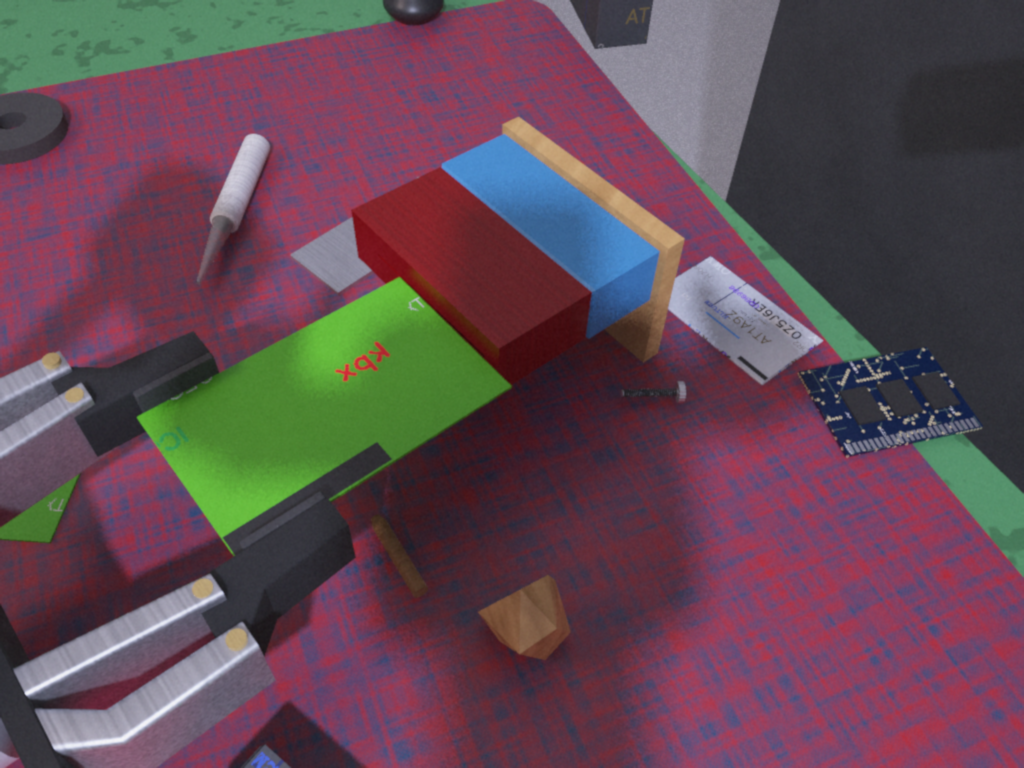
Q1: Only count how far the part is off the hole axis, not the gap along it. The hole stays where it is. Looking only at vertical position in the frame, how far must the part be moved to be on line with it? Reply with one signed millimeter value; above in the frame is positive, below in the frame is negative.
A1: +10.4 mm
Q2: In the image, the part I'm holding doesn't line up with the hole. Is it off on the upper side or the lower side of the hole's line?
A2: lower
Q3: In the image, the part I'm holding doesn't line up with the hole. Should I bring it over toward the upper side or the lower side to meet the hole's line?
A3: upper
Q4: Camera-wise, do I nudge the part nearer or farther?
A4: farther
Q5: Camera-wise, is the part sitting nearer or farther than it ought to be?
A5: nearer
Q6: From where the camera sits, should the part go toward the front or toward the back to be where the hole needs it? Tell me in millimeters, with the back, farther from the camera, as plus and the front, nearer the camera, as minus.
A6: +10.5 mm
